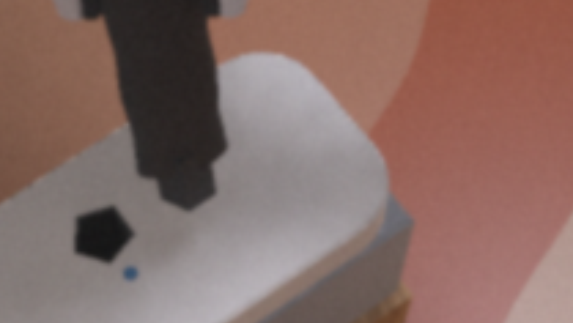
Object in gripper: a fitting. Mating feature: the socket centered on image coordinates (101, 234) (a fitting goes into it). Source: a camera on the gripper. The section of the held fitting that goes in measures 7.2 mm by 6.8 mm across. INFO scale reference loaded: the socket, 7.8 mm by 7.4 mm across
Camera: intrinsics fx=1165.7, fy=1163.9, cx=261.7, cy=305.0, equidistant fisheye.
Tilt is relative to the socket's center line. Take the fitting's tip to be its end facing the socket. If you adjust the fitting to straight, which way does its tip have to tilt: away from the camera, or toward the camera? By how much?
Away from the camera, 16 degrees

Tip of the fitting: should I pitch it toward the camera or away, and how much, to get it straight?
Away, 16°

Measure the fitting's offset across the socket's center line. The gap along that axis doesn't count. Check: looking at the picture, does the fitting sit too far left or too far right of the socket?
Too far right

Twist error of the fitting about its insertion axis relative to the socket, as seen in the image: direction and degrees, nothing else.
clockwise 13°

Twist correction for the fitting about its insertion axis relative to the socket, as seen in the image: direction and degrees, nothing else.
counterclockwise 13°

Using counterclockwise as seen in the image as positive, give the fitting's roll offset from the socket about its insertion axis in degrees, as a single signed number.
-13
